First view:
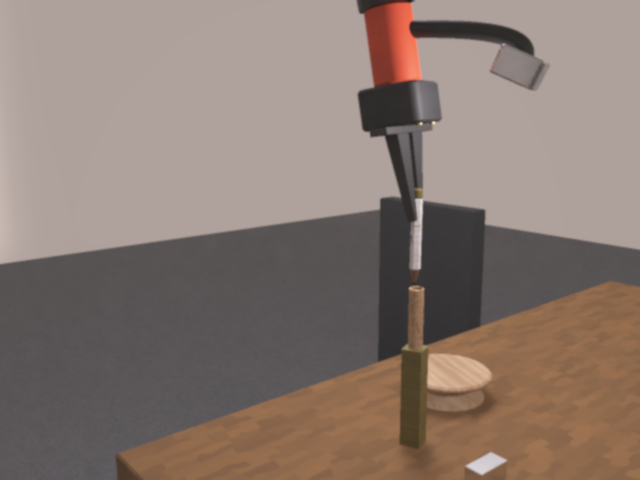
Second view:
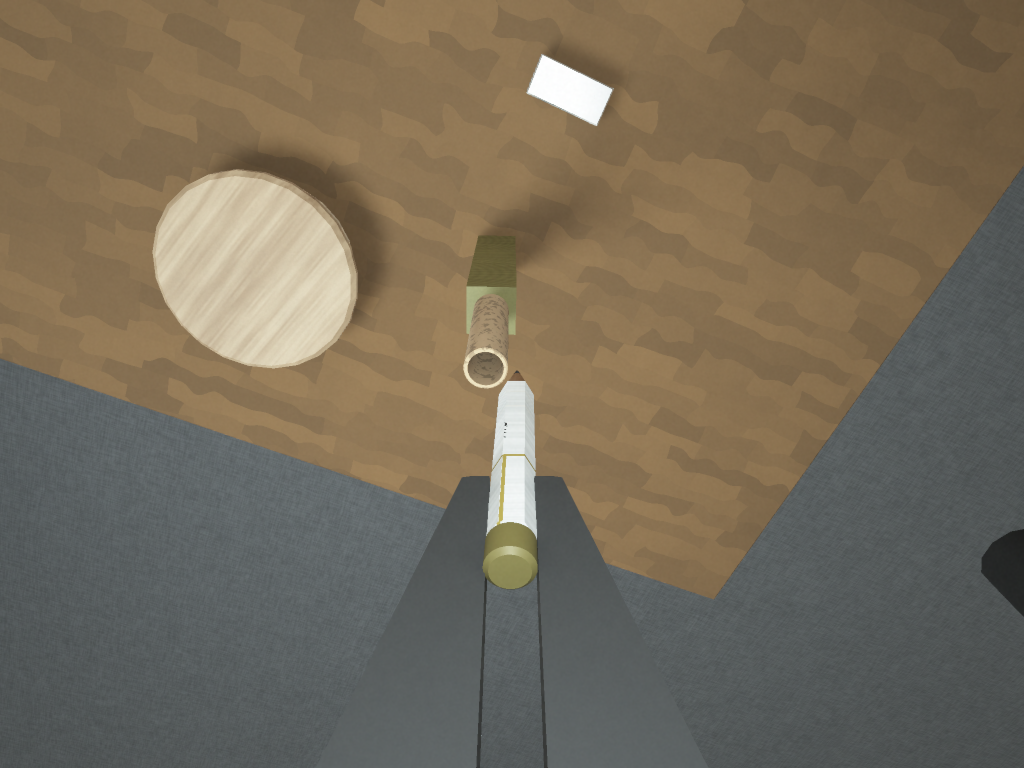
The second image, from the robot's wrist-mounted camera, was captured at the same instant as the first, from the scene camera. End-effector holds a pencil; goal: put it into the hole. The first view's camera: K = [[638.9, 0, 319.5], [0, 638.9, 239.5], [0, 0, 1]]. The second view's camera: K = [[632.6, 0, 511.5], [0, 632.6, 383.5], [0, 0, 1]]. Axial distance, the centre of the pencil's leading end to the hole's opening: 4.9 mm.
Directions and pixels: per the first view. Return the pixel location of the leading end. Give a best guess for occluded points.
(414, 285)

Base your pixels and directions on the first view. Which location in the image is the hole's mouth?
(416, 288)

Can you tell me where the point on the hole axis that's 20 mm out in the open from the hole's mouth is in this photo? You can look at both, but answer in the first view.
(417, 267)

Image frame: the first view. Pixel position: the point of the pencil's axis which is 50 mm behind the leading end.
(416, 230)

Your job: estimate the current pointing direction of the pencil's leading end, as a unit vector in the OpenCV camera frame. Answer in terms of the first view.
[-0.01, 0.98, 0.18]

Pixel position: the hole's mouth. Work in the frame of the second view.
(485, 368)

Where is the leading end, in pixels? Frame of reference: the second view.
(517, 371)

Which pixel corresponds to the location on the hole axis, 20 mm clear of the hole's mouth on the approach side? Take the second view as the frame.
(482, 397)

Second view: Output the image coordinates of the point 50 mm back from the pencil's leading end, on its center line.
(514, 460)

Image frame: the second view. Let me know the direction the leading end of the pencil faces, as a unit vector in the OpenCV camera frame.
[0.02, -0.41, 0.91]

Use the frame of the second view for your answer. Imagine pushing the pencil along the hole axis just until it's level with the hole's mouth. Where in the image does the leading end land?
(517, 365)

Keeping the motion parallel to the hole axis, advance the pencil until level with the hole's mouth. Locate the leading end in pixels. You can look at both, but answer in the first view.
(414, 291)

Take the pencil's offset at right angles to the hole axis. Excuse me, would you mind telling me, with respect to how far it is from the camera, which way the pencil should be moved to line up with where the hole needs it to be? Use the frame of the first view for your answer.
Farther from the camera

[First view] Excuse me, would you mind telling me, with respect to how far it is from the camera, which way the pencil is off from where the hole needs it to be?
Too near the camera

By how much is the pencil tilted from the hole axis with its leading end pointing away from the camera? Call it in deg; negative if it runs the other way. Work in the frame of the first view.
-1.1

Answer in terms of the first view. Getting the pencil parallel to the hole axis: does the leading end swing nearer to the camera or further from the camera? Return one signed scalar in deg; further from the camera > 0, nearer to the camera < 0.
+1.1

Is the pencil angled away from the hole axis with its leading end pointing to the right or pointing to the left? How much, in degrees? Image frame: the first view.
left, 0.5 degrees

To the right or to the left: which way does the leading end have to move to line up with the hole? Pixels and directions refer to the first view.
right

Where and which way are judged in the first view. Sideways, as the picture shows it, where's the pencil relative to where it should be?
Too far left
